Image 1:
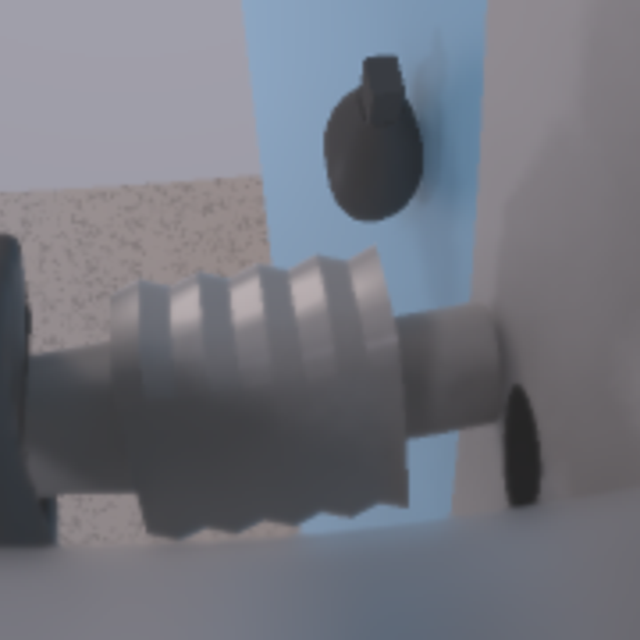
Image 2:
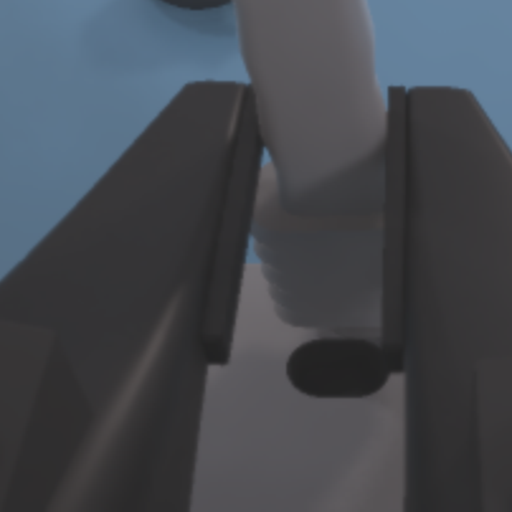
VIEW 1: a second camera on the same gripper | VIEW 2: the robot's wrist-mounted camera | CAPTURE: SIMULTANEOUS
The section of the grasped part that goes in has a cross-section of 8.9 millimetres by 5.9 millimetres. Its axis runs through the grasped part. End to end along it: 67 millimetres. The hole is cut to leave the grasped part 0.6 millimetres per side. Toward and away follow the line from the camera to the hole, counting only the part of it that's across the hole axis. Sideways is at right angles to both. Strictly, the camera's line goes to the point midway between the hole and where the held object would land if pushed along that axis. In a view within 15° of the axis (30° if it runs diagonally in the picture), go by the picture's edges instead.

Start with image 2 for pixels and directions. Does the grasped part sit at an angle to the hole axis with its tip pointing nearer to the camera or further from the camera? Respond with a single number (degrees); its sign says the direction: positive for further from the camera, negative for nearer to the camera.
-2
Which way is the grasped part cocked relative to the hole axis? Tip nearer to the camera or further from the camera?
nearer
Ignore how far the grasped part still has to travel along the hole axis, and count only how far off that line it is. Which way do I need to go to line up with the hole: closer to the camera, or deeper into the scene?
Closer to the camera.
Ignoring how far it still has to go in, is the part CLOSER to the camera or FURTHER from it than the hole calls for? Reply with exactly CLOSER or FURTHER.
FURTHER
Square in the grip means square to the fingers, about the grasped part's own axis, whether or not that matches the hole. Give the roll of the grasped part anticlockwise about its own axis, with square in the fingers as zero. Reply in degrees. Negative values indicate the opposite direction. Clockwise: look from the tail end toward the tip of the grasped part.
0
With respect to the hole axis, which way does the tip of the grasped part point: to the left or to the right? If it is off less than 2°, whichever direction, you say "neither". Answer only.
right
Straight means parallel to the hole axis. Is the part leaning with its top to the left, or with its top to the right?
Top to the left
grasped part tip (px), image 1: (490, 362)
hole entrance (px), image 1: (521, 462)
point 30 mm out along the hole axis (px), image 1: (13, 512)
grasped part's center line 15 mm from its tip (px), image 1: (251, 402)
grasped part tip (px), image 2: (367, 317)
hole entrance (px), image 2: (338, 368)
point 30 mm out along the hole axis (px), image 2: (321, 202)
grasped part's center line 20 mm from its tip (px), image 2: (341, 207)
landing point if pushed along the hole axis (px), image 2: (367, 320)
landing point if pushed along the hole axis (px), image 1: (499, 360)
